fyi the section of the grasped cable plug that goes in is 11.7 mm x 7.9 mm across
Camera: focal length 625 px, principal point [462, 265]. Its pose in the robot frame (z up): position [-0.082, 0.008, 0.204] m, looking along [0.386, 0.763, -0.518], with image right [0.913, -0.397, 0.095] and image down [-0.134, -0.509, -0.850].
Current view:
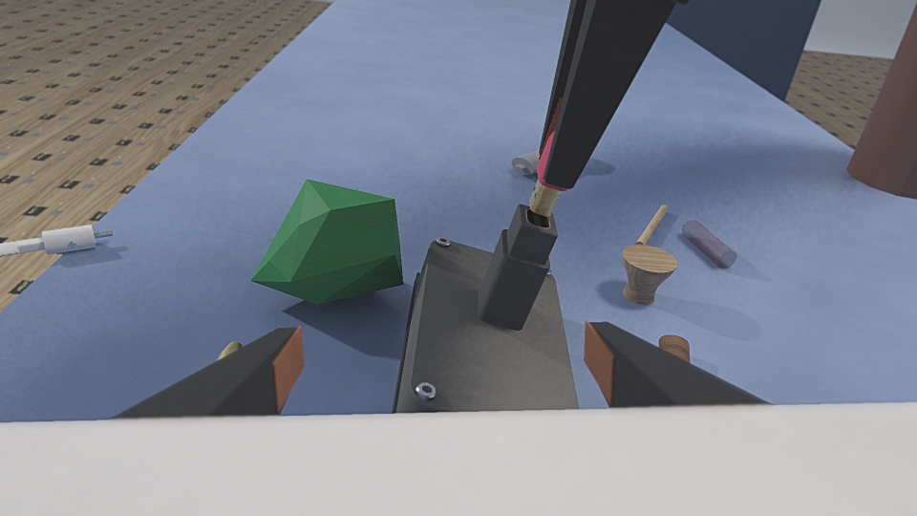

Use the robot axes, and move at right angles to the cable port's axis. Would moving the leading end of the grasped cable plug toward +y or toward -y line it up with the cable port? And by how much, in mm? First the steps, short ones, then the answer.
Move to the right ≈ 0.9 mm, along [0.76, -0.62, -0.20]
Move away from the viewer ≈ -5.1 mm, along [0.63, 0.78, -0.05]
y: 0.9 × -0.62 + -5.1 × 0.78 = -4.5 mm
Answer: -y, 4.5 mm

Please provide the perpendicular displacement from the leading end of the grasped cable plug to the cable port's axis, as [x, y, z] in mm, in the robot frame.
[-2.5, -4.5, 0.1]

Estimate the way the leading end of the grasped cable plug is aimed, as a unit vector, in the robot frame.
[-0.18, 0.09, -0.98]

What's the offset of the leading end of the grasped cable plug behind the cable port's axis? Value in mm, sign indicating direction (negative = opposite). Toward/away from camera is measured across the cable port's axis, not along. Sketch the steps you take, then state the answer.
Leading end at [539, 208], cable port at [537, 218]
Gap along the axis ≈ 1.9 mm
Pushed straight in, it lands at [537, 212]
Its miss has a component of 5.5 px away from the viewer
Scale that way ≈ 1.09 px/mm
Offset = 5.5 / 1.09 = 5.0 mm
Answer: 5.0

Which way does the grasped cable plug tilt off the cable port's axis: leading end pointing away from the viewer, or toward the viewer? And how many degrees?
0 degrees

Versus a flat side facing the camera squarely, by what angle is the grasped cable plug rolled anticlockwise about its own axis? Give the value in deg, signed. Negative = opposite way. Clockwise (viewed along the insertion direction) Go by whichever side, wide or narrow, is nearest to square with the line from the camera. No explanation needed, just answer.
14

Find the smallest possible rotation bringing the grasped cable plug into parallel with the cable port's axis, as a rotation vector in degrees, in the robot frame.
[0, 0, 0]
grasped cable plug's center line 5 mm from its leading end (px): [544, 196]
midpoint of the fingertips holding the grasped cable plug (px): [554, 171]
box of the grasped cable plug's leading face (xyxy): [529, 200, 550, 216]
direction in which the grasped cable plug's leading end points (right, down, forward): [-0.30, 0.81, 0.50]
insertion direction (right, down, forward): [-0.30, 0.81, 0.50]
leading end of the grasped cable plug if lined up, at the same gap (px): [539, 214]
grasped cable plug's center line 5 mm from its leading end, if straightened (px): [544, 196]
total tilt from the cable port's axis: 0 degrees
